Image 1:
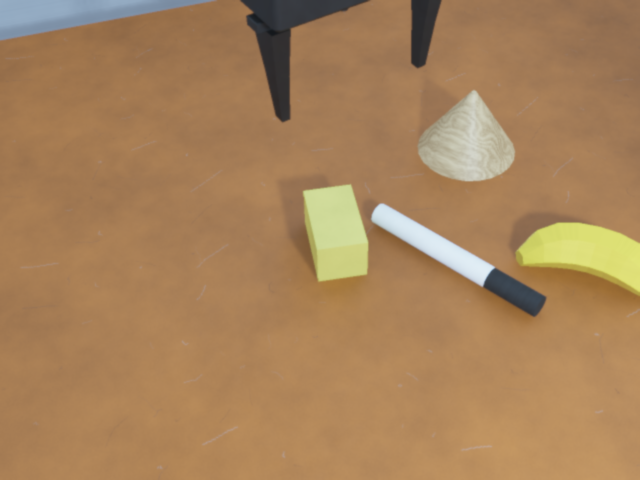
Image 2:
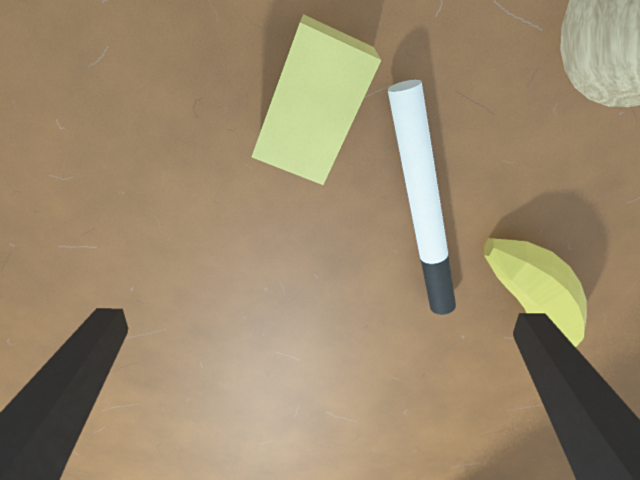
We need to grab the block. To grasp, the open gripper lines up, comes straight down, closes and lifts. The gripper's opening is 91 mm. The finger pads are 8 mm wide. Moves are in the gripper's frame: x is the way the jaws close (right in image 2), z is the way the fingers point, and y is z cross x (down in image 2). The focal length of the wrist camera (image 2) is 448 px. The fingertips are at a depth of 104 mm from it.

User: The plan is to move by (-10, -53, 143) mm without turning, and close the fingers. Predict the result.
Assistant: A finger catches its edge, and pushes it aside.
